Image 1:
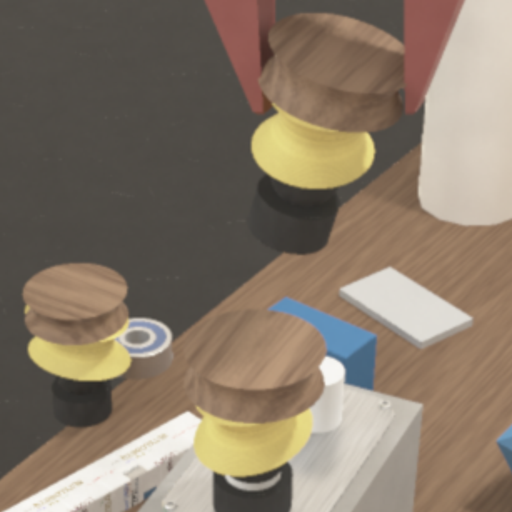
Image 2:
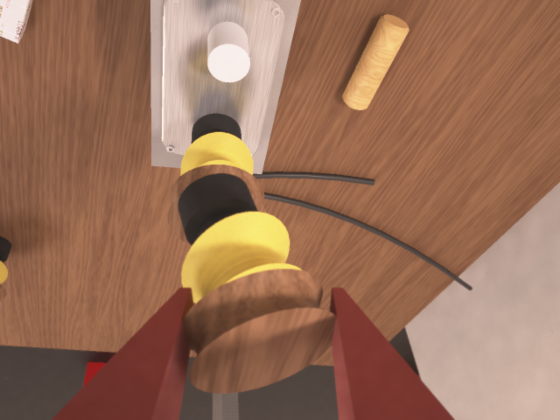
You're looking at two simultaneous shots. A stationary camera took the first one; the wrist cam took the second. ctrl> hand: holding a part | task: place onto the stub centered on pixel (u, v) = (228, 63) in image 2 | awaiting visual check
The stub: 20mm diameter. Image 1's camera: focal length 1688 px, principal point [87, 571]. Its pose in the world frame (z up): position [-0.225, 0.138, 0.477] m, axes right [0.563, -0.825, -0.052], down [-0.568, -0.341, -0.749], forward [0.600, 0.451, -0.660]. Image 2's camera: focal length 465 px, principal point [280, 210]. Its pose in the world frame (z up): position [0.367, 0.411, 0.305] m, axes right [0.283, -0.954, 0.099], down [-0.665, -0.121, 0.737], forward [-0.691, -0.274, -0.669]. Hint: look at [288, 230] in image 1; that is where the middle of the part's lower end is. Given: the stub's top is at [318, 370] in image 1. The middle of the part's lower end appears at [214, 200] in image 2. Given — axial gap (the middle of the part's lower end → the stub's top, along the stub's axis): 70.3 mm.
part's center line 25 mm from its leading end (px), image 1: [306, 168]
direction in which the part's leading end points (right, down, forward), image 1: [-0.17, 0.68, 0.71]
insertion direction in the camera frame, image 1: [0.05, 0.75, 0.66]
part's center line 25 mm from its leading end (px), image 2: [230, 247]
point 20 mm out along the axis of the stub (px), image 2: [230, 87]
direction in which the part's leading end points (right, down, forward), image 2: [-0.33, -0.70, 0.63]
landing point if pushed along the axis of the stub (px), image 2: [213, 98]
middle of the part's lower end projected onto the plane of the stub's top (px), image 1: [283, 395]

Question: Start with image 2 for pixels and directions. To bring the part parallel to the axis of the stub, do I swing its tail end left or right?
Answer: left

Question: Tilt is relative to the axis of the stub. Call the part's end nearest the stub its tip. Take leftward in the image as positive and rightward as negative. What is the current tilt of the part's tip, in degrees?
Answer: 14°

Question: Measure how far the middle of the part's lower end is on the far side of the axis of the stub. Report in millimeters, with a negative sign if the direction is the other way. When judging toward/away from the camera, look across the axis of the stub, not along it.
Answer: 19.5

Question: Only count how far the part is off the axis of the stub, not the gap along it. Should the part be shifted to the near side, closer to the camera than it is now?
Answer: Yes
